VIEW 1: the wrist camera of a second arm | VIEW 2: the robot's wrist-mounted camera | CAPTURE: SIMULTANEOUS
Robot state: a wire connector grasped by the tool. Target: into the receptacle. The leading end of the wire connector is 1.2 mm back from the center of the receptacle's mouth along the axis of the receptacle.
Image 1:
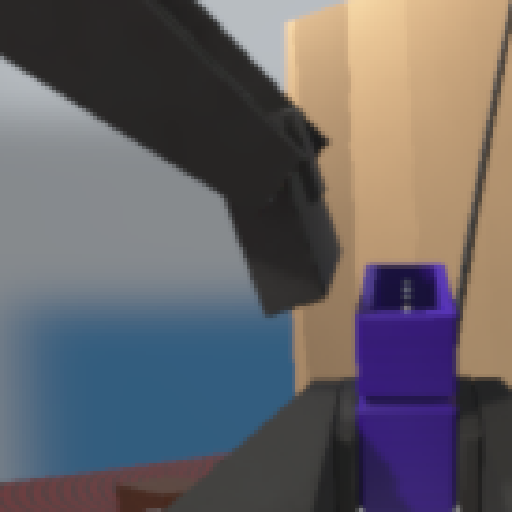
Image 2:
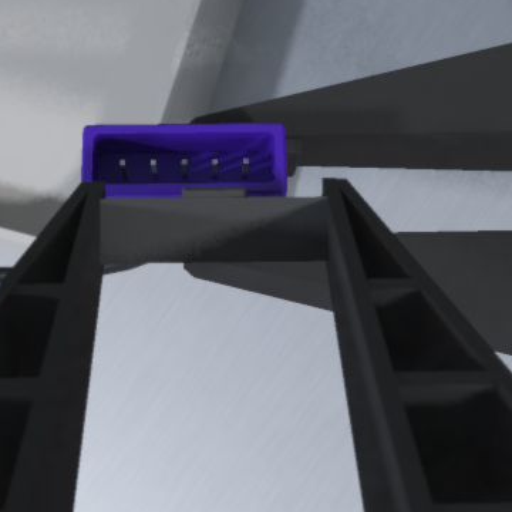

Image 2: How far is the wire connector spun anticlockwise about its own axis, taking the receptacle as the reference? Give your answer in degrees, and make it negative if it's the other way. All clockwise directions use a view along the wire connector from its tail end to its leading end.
0
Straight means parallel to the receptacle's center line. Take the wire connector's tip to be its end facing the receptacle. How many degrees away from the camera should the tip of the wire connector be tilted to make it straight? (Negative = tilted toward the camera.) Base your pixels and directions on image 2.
-17°
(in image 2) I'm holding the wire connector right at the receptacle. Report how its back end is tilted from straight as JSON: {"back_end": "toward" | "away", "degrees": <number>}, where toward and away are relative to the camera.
{"back_end": "toward", "degrees": 17}
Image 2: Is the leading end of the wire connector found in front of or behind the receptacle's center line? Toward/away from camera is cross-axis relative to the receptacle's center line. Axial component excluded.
In front
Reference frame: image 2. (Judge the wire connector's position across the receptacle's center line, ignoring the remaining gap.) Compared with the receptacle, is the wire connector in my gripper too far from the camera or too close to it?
It's too close to the camera.
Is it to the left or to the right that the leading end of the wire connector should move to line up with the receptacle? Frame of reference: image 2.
Left
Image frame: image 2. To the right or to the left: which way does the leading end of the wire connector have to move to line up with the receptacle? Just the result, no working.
Left
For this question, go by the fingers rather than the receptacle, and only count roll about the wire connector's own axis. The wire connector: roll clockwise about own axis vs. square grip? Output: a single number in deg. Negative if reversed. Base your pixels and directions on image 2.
0
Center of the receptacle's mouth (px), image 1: x=405, y=285
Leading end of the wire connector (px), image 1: x=308, y=282
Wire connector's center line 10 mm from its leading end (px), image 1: x=279, y=196
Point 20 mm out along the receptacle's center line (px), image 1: x=404, y=109
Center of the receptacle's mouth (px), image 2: x=183, y=157
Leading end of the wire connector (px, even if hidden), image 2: x=211, y=231
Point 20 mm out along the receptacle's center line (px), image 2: x=179, y=94
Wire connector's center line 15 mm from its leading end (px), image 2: x=213, y=230
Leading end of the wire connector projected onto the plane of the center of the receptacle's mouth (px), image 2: x=212, y=234
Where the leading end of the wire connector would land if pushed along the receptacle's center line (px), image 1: x=308, y=292
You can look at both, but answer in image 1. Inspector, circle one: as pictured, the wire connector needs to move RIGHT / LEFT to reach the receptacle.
Right
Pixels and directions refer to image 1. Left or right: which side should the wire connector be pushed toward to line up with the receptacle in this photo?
right
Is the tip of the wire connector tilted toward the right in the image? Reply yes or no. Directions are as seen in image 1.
yes
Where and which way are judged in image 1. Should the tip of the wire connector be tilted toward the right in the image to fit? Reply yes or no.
no
